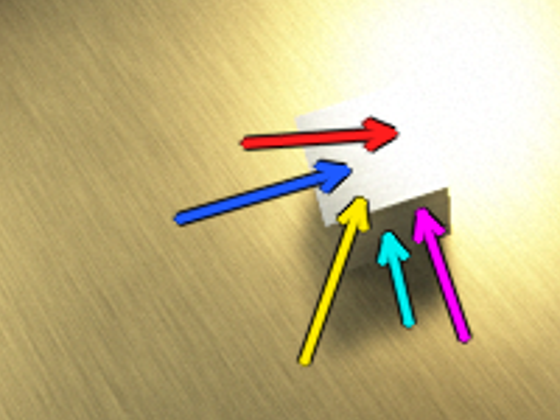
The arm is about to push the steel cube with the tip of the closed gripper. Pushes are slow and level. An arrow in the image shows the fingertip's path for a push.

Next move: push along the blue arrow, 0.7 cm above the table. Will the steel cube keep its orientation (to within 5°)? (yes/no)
no
